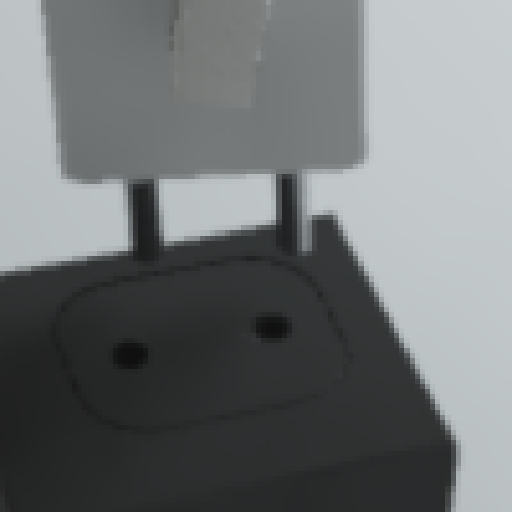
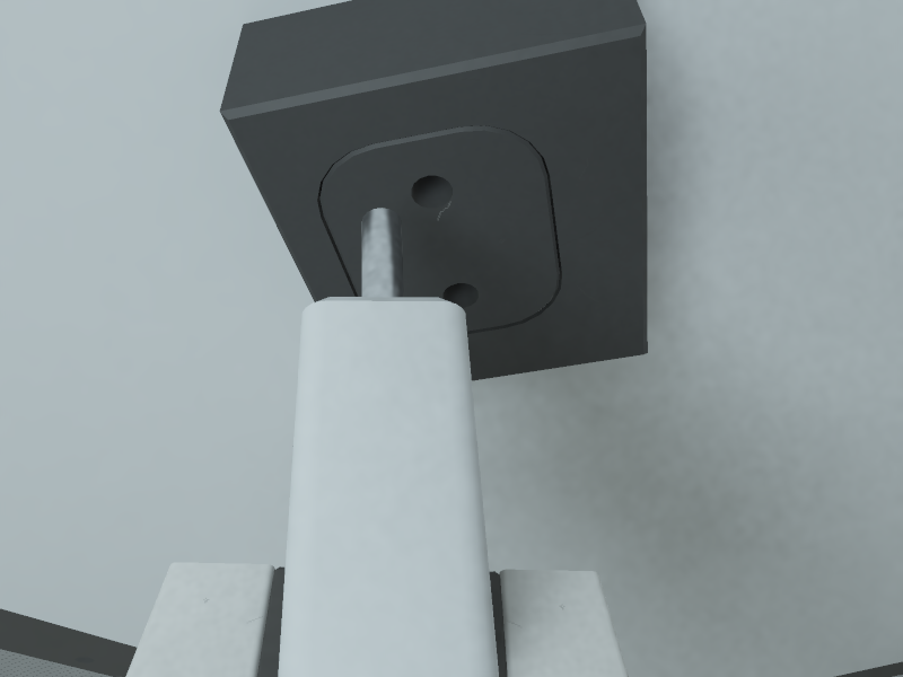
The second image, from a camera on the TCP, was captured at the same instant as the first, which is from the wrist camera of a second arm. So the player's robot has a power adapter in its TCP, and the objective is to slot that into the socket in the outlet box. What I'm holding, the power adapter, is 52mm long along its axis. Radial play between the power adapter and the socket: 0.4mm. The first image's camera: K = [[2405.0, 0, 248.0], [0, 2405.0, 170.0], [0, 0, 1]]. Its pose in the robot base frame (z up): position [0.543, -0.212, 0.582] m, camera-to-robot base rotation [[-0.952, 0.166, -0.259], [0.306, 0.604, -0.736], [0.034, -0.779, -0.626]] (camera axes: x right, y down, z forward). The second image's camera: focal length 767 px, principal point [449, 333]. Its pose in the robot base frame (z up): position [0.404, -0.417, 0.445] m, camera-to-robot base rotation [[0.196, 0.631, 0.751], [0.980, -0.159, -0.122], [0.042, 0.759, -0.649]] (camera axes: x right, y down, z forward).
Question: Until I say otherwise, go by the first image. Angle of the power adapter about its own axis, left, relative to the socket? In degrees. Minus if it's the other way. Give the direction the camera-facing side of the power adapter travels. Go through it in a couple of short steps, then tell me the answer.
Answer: Across its leading end, its midline runs from [131, 255] to [310, 246]
Matched to the socket, that would run from [134, 272] to [305, 229]
So it's rolled about 16° left
Answer: +16
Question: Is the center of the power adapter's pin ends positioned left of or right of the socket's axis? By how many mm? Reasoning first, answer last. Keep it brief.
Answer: Leading end at [220, 250], socket at [201, 340]
Gap along the axis ≈ 7.8 mm
Pushed straight in, it lands at [219, 296]
Its miss has a component of 16.8 px right
Scale that way ≈ 7.71 px/mm
Offset = 16.8 / 7.71 = 2.2 mm
Answer: 2.2 mm right
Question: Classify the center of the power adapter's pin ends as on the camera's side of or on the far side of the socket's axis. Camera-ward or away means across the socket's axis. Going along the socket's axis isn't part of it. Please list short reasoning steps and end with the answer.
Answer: The first image: leading end at [220, 250], socket at [201, 340]
The second image: leading end at [380, 274], socket at [447, 247]
Let g be the gap along the axis, d the offset away from the first image's camera, and s the offset to the right in the first image
s ≈ 2.2 mm
In the first image it looks 11.7 mm out along the axis: 0.73 g + 0.68 d = 11.7
In the second image it looks -8.3 mm across the axis (right is positive): -0.99 d + 0.16 s = -8.3
Solving: g = 7.9 mm, d = 8.7 mm
Answer: Far side
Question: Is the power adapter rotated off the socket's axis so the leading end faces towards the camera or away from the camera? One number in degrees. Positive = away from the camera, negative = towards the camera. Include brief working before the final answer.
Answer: Leading end at [220, 250]
20 mm back along its center line: [213, 131]
If it were straight, that would be at [225, 128]
The difference has a component of 2.9 px towards the camera
At about 4.95 px/mm, that's 2.9 / 4.95 = 0.6 mm
Its tail end leans asin(0.6 / 20) = 2° that way, so its leading end points away from the camera
Answer: +2
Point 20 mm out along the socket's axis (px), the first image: [204, 221]
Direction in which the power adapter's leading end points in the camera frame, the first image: [0.04, 0.76, 0.65]
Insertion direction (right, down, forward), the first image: [-0.03, 0.78, 0.63]
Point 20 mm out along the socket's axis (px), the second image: [454, 367]
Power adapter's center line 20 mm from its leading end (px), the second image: [382, 417]
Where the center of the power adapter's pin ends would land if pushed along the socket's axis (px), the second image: [381, 231]
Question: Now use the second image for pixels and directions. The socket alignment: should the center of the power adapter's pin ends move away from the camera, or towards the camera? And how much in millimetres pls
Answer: 3.1 mm away
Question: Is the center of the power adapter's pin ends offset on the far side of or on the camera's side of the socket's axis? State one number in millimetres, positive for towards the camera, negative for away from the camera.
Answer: +3.1
